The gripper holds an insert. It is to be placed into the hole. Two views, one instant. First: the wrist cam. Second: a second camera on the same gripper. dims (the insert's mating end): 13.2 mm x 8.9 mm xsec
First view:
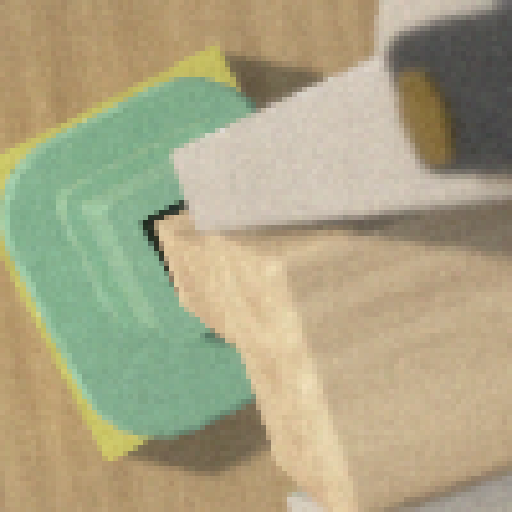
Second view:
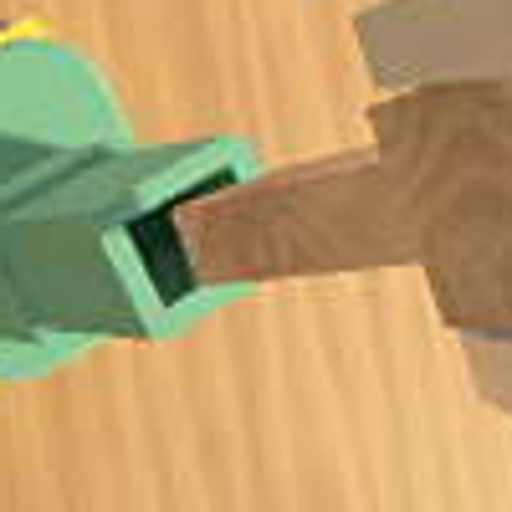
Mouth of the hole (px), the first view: (224, 234)
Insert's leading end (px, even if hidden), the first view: (226, 242)
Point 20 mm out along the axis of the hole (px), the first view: (253, 240)
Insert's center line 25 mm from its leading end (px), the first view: (273, 264)
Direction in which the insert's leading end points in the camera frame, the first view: [-0.08, -0.11, 0.99]
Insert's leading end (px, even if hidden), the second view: (234, 228)
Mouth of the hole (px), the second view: (197, 235)
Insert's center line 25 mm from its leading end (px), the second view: (330, 210)
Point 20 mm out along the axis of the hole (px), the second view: (270, 231)
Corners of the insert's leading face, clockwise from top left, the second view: (175, 214), (268, 177), (292, 241), (199, 279)
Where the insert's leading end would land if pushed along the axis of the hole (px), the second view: (205, 229)
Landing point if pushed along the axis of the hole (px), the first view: (215, 239)
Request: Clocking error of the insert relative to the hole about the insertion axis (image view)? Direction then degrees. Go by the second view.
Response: CW 8 deg
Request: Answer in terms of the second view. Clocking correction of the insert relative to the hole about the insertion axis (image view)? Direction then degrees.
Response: CCW 8 deg
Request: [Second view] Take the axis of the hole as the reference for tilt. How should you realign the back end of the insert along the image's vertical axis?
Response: Tilt it down
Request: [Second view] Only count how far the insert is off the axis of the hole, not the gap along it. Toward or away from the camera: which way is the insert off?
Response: Away from the camera
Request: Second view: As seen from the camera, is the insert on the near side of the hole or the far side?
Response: far
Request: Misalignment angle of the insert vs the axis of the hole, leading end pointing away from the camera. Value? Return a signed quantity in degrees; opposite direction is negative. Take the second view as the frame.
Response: 1
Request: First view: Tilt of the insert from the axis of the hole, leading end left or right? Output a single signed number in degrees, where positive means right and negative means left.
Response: -1
